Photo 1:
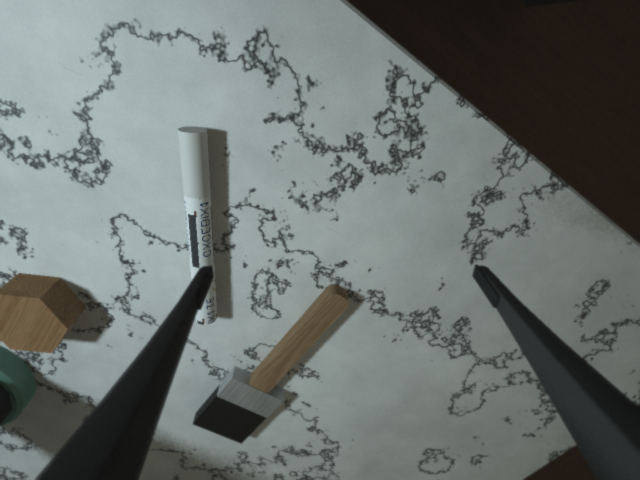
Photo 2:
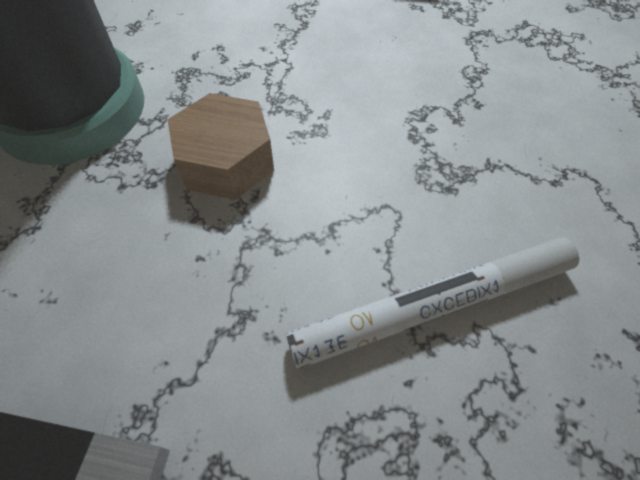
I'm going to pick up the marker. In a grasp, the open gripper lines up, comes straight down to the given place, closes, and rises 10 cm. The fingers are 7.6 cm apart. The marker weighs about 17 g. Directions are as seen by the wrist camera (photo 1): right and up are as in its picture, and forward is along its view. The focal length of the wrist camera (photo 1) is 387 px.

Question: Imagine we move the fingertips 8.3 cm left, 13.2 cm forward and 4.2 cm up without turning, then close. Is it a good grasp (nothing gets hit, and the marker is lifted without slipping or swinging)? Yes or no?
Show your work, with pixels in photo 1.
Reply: Open fingertips: (140, 187) and (261, 188)
Their height above the table: 0.6 cm
Way in: clear.
The fingers overlap it by 1.1 cm from their tips.
Width at the pads: 1.6 cm
Once gripped, the pads press on it about 5° from head-on.
Weight: about 17 g
Center of mass: (200, 235), 3.3 cm horizontally from the middle of where it's gripped
The pads can hold that.
Answer: Yes
